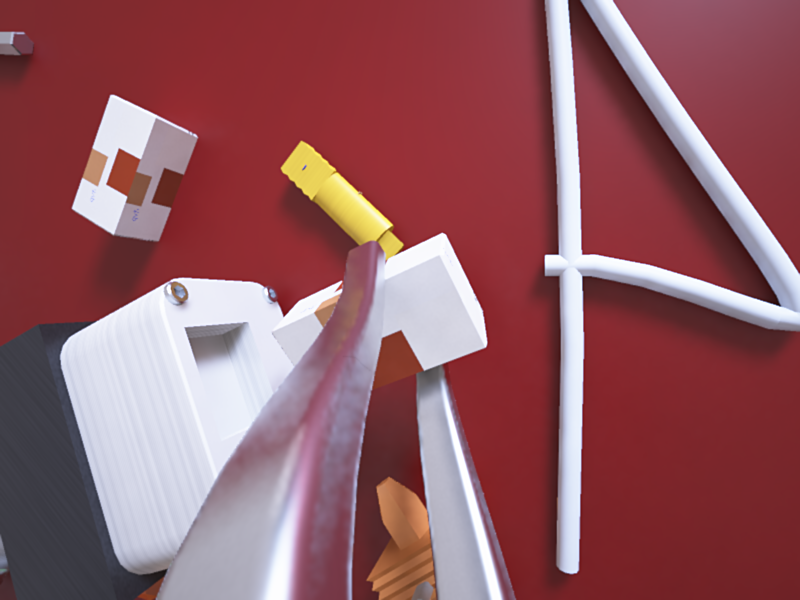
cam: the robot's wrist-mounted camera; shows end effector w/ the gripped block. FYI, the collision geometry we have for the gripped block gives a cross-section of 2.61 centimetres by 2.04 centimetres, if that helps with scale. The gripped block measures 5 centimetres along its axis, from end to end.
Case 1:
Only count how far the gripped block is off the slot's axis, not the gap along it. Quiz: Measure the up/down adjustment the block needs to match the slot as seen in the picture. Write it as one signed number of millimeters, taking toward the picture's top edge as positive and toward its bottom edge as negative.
+2.8 mm
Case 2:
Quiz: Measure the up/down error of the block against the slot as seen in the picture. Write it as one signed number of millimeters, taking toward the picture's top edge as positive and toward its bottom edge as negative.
-2.8 mm
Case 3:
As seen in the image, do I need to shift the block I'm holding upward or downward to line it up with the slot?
upward
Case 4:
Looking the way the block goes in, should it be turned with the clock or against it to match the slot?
With it
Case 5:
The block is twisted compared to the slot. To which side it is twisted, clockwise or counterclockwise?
Counterclockwise
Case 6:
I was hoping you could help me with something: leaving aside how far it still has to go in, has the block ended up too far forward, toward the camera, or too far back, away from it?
back
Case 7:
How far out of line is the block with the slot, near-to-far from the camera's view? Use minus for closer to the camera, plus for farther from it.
+3.5 mm
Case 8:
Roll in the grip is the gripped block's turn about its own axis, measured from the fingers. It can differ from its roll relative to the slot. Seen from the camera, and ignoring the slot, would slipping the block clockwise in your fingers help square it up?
No
